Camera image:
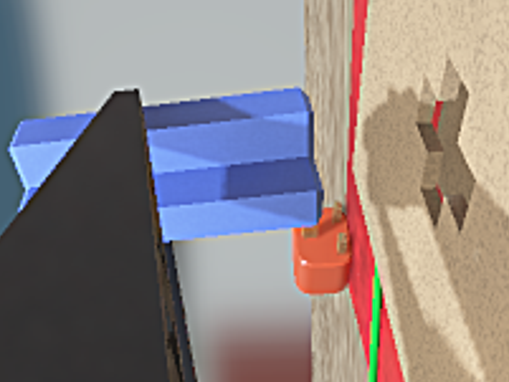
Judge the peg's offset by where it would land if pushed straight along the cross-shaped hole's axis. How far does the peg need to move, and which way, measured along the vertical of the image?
0.7 mm toward the top
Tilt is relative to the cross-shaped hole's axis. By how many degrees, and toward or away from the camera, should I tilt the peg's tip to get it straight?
2.1 degrees, toward the camera.
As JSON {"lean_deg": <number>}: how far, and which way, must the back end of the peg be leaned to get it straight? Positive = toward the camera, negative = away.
{"lean_deg": -2.1}
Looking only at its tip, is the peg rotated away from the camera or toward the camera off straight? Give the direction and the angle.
Away from the camera, 2.1°
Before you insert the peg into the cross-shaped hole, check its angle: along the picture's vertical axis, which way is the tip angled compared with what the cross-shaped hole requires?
Up
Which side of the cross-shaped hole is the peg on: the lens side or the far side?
the far side
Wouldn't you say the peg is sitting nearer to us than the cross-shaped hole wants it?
No
